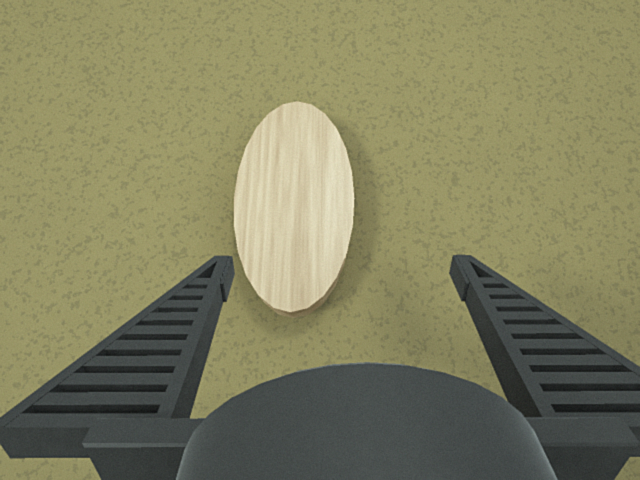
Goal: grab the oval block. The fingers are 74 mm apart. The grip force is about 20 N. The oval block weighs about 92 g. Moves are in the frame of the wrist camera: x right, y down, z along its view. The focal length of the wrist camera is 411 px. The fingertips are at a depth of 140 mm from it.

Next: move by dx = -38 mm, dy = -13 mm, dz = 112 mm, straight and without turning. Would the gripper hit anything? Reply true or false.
true

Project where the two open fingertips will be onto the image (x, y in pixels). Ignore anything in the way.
(209, 233) and (330, 232)

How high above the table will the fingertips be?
-6 mm
